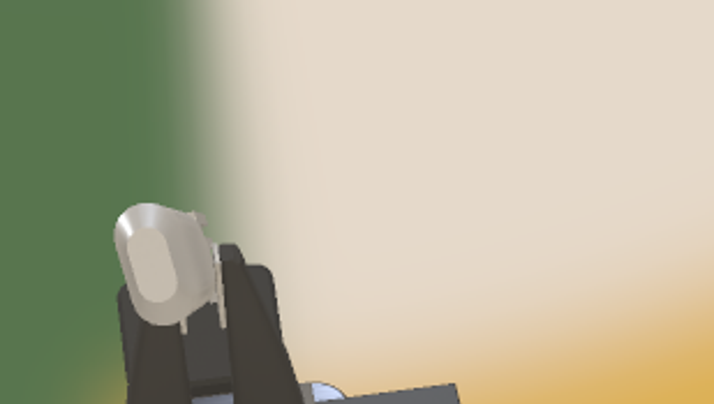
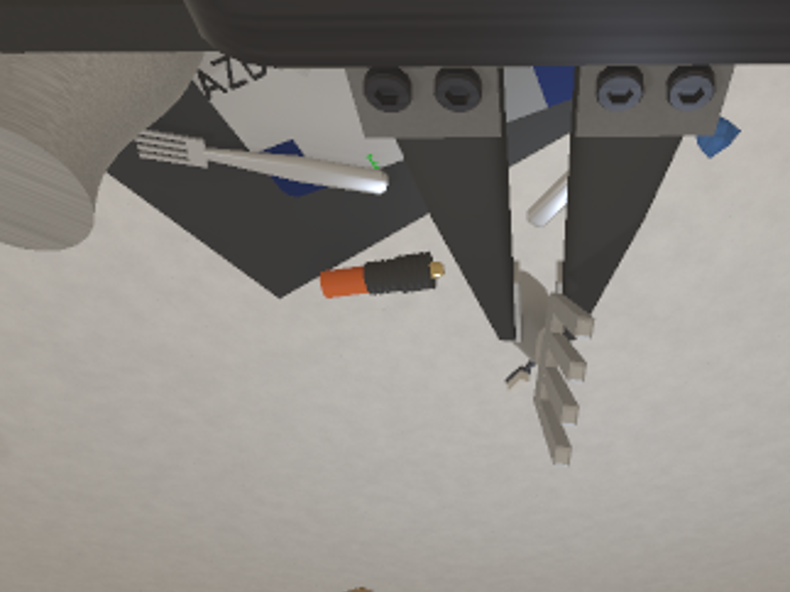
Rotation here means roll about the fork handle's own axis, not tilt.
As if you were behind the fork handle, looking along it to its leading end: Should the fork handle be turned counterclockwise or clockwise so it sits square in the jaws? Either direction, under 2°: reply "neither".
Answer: counterclockwise
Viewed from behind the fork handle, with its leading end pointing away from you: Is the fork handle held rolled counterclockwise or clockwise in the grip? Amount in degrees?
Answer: 9° clockwise
